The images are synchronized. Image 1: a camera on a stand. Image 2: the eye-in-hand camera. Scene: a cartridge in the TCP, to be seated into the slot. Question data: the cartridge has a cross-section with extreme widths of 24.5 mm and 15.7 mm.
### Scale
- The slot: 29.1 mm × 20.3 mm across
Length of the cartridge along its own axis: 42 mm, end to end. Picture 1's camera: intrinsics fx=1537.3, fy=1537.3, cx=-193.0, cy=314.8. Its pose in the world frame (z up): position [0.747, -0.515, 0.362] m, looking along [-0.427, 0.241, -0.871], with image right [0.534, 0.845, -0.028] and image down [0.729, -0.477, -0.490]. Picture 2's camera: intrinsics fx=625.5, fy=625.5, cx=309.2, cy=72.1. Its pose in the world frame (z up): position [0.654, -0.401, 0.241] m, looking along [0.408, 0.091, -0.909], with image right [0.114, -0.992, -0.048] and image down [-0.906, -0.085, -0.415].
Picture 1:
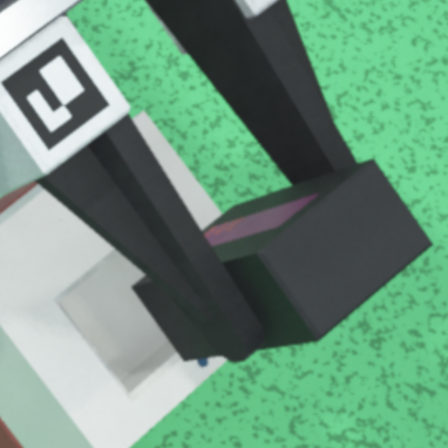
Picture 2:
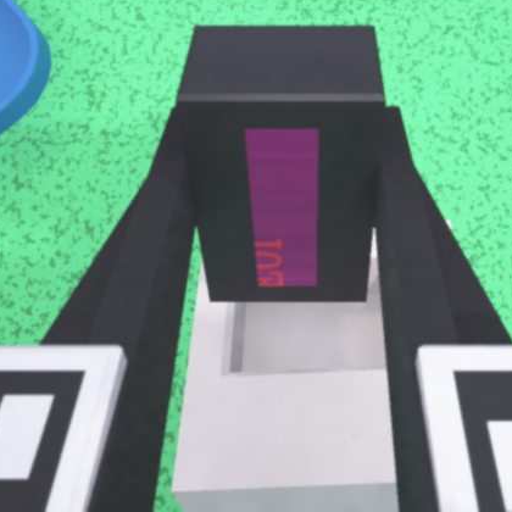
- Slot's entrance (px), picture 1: (154, 298)
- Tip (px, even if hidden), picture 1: (207, 283)
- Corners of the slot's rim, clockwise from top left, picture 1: (62, 300), (175, 206), (243, 296), (132, 392)
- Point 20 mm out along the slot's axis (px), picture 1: (211, 277)
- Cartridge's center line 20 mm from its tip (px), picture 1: (268, 268)
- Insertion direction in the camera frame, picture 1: [-0.26, 0.17, 0.95]
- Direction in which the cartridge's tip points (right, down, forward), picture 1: [-0.23, 0.10, 0.97]
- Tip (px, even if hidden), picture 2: (289, 261)
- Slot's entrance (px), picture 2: (315, 307)
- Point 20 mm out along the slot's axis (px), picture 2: (308, 239)
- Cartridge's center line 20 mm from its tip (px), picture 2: (286, 179)
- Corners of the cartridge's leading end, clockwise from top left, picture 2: (224, 226), (356, 226), (362, 300), (214, 300)
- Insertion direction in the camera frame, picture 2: [0.06, 0.76, 0.64]
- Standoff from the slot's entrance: 11.4 mm
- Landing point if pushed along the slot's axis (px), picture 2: (294, 297)
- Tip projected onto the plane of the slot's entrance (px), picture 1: (174, 295)

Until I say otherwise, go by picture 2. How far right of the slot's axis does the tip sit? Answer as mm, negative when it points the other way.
-3.4

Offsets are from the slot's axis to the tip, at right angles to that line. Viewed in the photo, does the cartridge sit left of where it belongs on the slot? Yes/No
Yes

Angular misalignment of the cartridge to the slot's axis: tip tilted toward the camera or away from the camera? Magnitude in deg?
Toward, 2 degrees

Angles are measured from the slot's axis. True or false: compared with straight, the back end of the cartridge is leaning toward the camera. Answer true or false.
false

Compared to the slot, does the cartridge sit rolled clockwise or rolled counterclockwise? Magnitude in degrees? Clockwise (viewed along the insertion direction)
Clockwise, 1 degree

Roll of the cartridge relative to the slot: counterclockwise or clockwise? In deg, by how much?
Clockwise, 1 degree

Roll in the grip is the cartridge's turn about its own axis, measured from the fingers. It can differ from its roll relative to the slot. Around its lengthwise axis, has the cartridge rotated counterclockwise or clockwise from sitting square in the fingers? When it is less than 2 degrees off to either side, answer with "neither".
neither

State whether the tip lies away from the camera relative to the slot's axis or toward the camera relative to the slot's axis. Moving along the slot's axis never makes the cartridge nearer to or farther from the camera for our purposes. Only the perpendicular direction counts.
Away

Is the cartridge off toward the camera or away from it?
away

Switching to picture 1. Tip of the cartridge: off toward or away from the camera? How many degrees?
Away, 3°
